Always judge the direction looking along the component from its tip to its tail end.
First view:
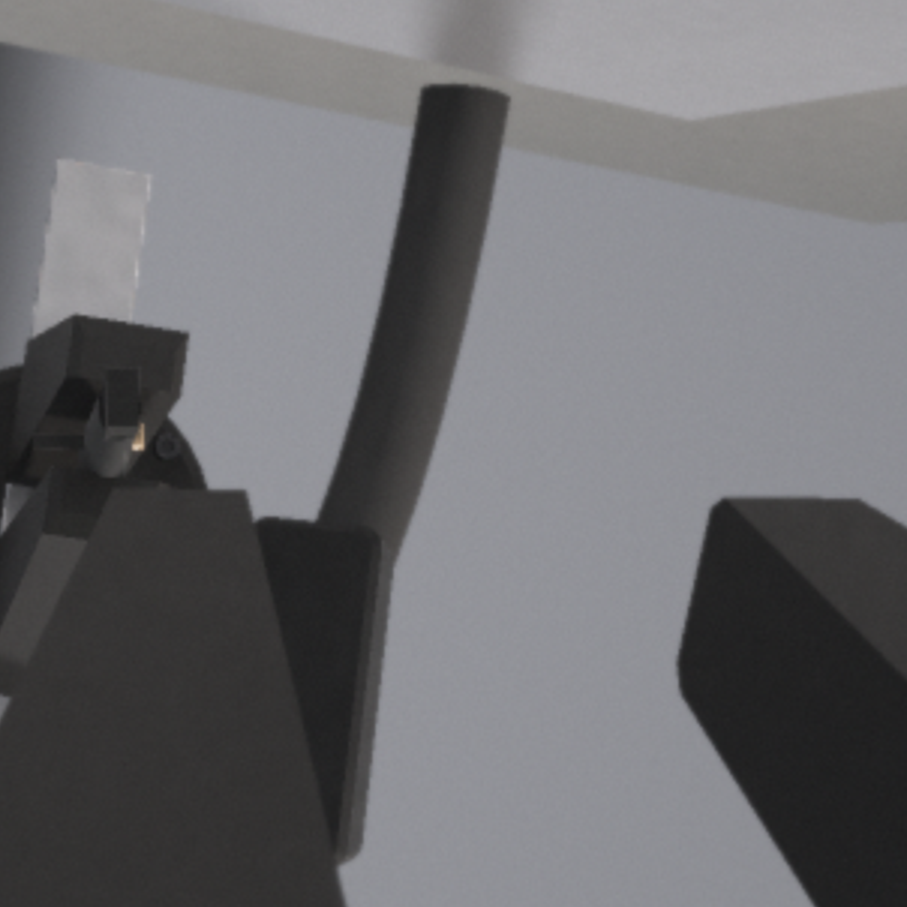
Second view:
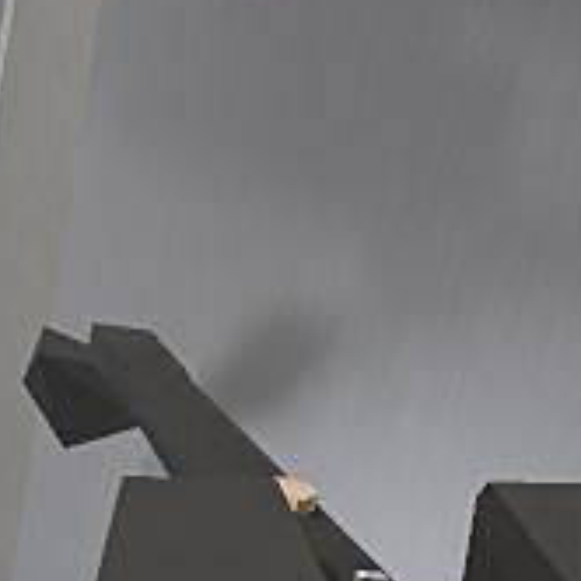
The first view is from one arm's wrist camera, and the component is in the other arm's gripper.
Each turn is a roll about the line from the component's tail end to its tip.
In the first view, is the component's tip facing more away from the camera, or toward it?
Toward
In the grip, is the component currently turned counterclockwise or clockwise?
Counterclockwise
